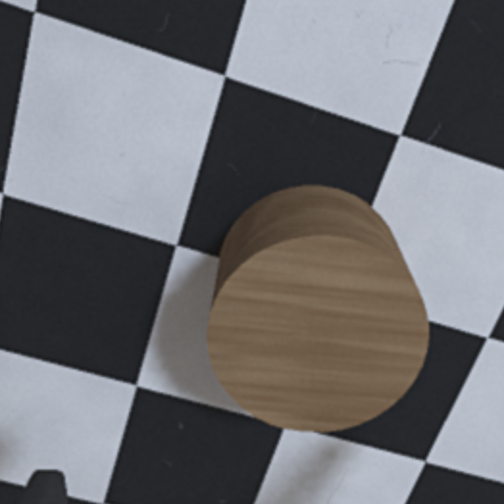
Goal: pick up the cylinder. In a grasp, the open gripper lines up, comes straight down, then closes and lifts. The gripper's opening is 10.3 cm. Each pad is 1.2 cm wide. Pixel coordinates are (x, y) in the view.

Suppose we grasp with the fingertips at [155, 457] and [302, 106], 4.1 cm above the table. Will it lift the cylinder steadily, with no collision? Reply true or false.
false
